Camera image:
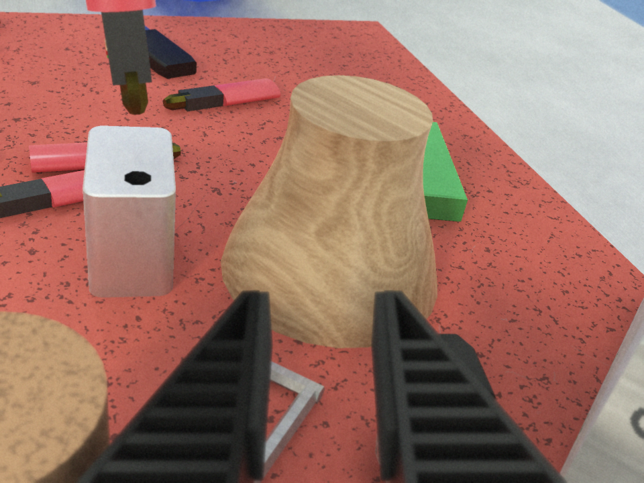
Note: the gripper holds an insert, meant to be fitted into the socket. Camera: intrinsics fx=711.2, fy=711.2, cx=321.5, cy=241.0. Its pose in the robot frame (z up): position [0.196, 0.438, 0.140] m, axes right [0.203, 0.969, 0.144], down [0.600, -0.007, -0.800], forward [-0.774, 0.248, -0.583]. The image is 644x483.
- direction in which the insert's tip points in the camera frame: [0.00, 0.85, 0.53]
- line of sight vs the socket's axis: 58°
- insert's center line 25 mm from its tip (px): (122, 8)
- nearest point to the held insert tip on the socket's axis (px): (137, 104)
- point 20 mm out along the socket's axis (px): (137, 110)

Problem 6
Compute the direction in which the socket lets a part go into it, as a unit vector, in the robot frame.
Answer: [0.00, 0.00, -1.00]

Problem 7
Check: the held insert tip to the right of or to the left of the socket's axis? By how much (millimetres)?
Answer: 0 mm

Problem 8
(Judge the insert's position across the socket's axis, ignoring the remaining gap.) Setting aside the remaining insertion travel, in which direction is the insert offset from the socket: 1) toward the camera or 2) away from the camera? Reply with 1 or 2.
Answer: 1

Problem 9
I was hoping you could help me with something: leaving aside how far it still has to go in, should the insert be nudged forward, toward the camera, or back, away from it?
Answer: back

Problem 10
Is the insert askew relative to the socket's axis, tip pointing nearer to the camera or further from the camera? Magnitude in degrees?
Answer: nearer, 6°
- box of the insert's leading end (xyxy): [129, 109, 144, 114]

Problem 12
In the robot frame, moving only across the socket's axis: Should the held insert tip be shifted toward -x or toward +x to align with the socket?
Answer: -x
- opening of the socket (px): (137, 178)
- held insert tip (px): (137, 112)
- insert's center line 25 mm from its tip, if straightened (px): (136, 12)
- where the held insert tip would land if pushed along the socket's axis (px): (137, 186)

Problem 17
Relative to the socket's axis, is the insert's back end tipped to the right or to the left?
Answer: left

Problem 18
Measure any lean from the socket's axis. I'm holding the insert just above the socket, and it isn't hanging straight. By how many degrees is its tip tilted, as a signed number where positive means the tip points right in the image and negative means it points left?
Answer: 7°

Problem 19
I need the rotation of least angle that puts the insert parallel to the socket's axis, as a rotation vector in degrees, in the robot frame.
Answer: [-7, 6, 0]

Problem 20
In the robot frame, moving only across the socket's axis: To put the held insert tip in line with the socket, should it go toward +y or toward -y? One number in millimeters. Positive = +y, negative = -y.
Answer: 0
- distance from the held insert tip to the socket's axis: 4 mm
